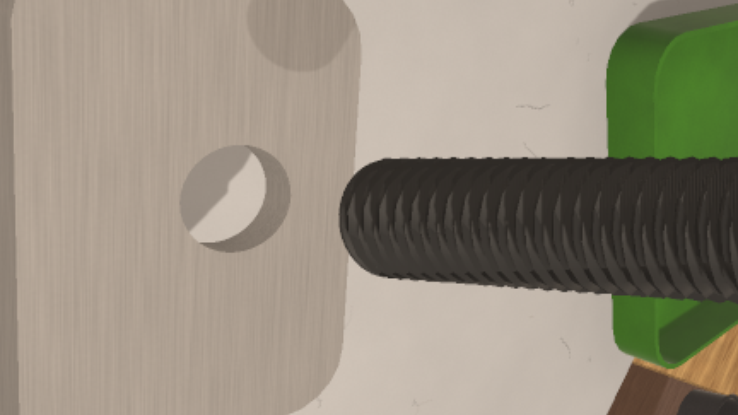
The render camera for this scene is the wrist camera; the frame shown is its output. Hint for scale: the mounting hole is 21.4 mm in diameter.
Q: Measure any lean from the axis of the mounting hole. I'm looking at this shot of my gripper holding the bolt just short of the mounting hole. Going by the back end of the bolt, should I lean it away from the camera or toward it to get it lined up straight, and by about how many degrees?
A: Away from the camera, 3.7°
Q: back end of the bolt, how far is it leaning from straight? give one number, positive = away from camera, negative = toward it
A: -3.7°
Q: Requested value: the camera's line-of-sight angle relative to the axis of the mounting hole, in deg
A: 35.5 degrees
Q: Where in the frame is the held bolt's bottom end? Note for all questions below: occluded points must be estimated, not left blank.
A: (389, 218)
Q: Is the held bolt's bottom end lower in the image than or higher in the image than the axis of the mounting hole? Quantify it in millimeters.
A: higher, 5.3 mm
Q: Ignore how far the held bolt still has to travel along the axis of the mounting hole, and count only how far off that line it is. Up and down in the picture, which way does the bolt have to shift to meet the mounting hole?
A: Down
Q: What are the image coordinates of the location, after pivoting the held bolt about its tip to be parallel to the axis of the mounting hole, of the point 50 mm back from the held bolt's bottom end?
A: (639, 301)
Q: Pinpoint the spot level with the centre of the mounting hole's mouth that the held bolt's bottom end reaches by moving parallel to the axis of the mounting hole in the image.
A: (188, 152)
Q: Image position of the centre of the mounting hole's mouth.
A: (238, 199)
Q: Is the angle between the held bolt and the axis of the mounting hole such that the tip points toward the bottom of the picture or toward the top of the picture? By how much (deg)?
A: down, 11.6 degrees
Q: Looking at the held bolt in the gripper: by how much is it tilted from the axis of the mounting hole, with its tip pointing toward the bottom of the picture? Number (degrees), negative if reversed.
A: 11.6
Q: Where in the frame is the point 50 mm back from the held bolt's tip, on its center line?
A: (646, 227)
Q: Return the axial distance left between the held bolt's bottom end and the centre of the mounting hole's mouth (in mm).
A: 51.5 mm
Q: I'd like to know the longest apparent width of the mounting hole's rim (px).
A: 114 px
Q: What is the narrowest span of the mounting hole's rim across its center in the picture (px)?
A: 103 px
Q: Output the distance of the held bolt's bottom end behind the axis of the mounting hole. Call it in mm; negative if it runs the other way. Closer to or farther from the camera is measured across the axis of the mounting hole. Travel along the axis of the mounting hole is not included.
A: -12.1
